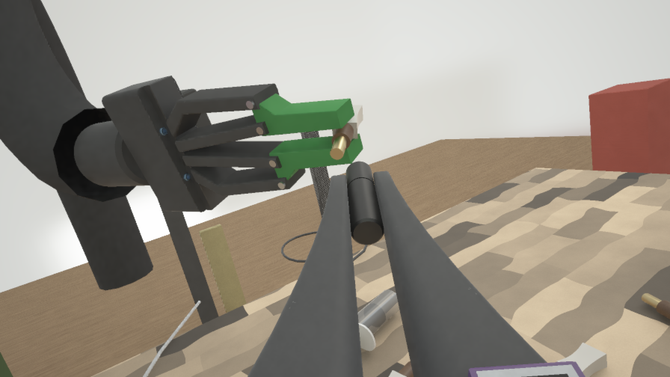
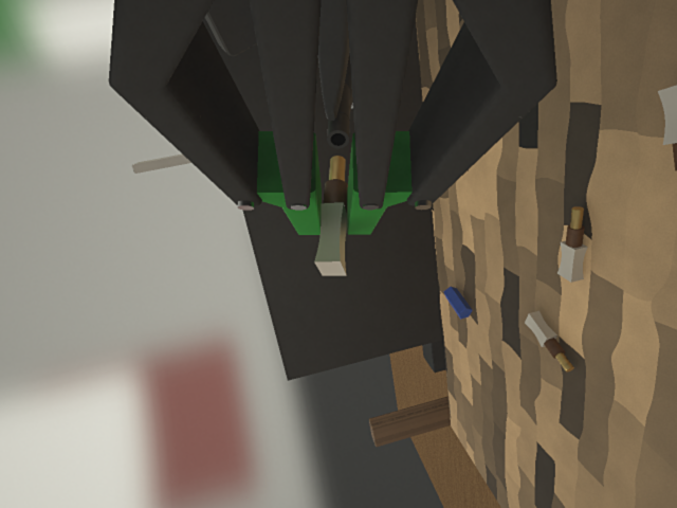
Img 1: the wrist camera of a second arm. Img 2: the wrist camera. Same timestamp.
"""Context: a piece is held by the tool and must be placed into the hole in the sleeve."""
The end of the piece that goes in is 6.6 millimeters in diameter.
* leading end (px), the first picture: (336, 153)
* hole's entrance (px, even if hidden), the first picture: (358, 172)
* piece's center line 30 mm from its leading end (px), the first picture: (346, 127)
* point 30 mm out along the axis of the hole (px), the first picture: (354, 144)
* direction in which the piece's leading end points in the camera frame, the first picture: [-0.17, 0.57, -0.80]
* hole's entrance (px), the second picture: (338, 139)
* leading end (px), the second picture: (338, 160)
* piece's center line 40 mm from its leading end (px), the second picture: (332, 245)
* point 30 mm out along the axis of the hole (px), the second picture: (336, 183)
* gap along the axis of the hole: 25.6 mm
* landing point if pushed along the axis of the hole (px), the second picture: (339, 123)
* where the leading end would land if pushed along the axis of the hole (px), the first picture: (337, 179)
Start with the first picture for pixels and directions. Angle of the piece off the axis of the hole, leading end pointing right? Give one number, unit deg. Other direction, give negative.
-11
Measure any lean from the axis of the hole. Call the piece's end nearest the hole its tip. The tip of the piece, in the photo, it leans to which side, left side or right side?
left
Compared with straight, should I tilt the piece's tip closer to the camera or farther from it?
Closer to the camera.
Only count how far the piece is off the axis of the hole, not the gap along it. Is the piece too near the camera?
No
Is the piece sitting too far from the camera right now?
Yes
